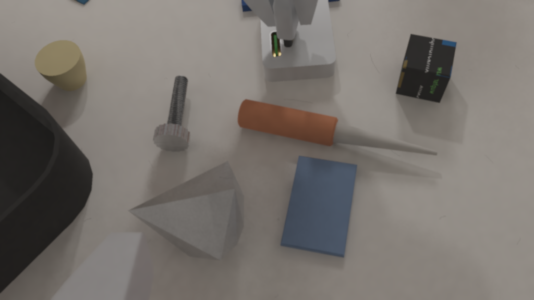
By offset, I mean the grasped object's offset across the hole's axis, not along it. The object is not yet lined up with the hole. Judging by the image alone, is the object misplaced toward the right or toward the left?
Toward the right

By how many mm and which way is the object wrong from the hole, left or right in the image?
9 mm right

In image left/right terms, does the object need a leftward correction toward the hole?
Yes

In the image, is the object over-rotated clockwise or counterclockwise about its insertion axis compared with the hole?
clockwise

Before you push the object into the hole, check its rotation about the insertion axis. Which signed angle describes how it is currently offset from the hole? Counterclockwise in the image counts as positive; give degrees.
-16°

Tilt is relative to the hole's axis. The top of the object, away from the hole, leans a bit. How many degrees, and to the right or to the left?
3° to the left

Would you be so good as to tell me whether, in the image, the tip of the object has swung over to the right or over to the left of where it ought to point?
It has swung 3° over to the right.

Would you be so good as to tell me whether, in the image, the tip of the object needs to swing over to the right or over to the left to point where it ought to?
It needs to swing 3° over to the left.

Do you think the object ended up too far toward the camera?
No
